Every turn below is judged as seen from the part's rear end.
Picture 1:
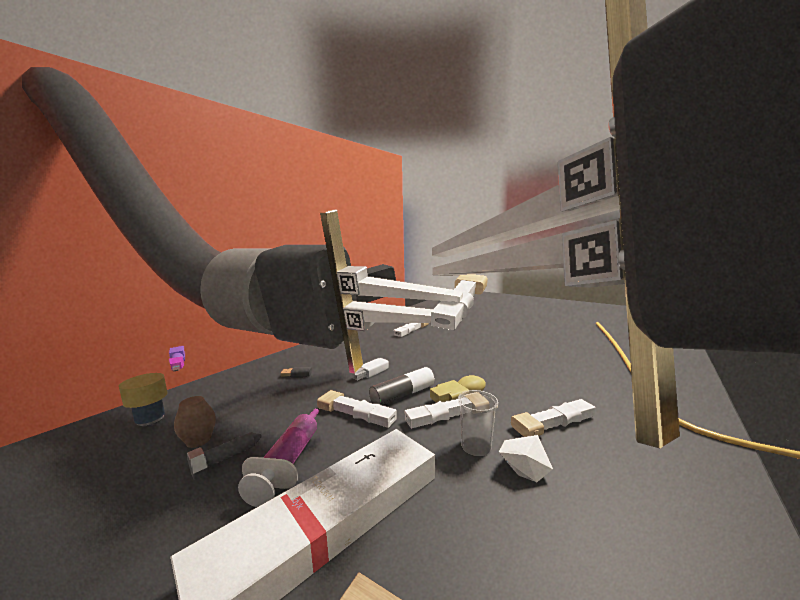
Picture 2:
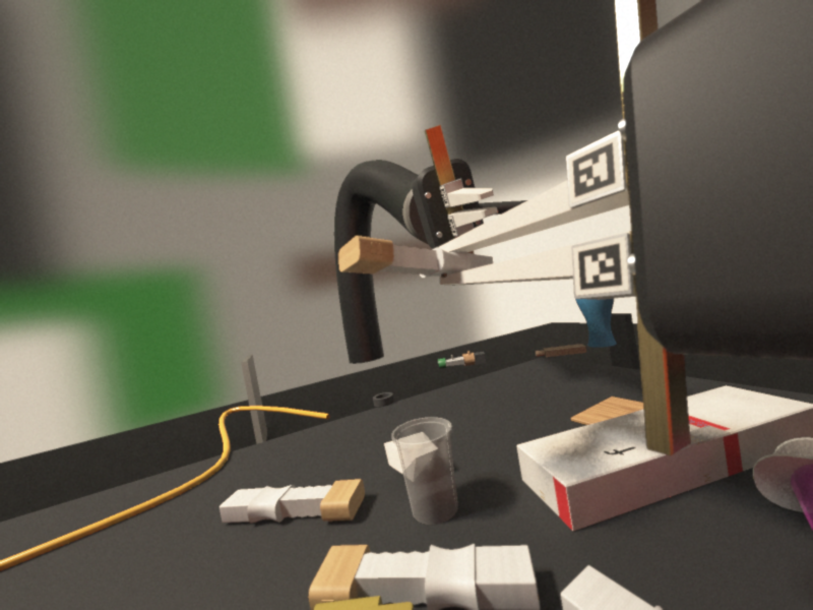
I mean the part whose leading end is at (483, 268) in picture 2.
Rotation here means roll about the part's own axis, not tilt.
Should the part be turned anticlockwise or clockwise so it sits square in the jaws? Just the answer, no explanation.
Clockwise
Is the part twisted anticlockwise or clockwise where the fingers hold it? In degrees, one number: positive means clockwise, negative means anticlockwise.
-5
